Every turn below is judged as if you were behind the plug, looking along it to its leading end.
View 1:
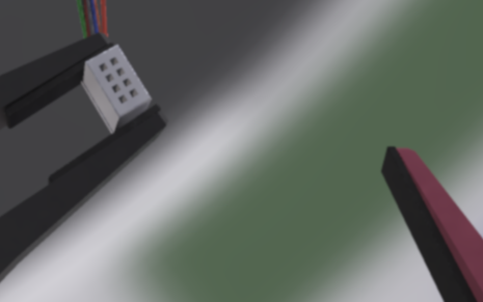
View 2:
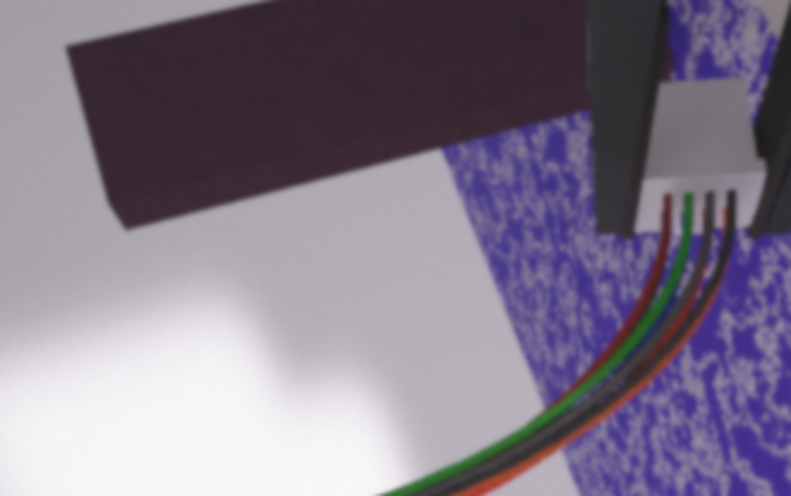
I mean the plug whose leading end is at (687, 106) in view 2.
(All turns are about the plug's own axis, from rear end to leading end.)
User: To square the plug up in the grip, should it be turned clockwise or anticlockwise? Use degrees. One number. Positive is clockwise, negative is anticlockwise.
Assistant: 4
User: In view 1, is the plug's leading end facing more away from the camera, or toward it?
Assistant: toward
